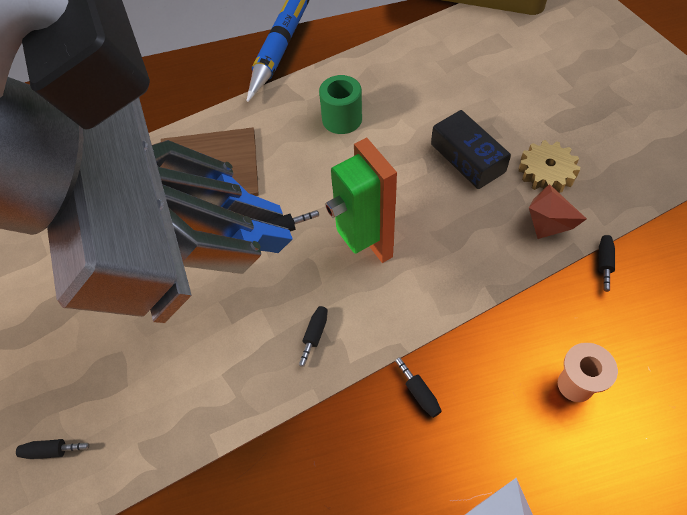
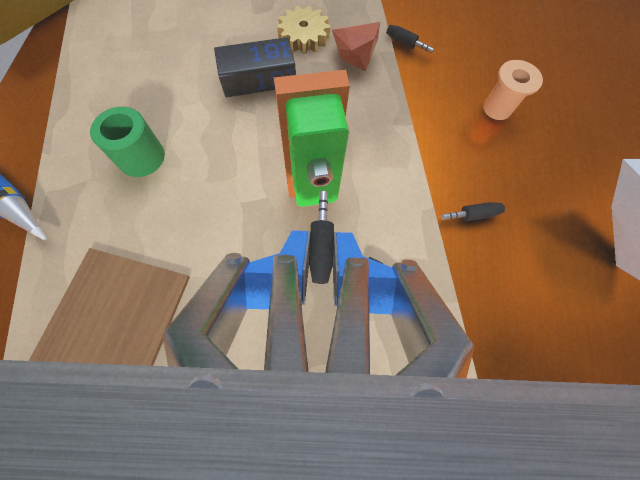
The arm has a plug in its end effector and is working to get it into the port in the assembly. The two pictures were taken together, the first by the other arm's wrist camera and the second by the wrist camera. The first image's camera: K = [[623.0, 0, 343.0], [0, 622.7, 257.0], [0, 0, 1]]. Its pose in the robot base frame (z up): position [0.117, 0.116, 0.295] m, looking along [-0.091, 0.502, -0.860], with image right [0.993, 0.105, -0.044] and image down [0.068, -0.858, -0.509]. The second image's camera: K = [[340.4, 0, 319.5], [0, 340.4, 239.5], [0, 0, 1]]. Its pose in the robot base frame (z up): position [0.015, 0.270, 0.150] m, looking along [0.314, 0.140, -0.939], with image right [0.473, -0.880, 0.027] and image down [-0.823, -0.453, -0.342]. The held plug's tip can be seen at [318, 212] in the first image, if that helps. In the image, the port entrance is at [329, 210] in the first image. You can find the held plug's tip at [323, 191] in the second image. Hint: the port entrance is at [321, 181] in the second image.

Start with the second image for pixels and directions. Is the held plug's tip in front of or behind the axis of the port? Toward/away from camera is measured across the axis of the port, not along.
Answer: in front

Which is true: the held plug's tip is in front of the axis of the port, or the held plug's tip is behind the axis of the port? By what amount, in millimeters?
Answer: 2.4 mm in front

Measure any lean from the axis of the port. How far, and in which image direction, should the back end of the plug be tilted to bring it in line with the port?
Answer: 12° to the right
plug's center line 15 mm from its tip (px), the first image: [291, 222]
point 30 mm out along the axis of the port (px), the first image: [279, 237]
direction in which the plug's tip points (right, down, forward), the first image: [0.94, -0.32, 0.13]
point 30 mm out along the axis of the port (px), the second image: [334, 250]
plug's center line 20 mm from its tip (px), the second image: [321, 239]
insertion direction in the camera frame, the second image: [-0.17, -0.93, 0.33]
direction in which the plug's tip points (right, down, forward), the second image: [0.04, -0.94, 0.33]
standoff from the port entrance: 6.2 mm
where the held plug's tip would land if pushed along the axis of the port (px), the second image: [321, 178]
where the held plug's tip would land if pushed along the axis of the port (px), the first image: [328, 207]
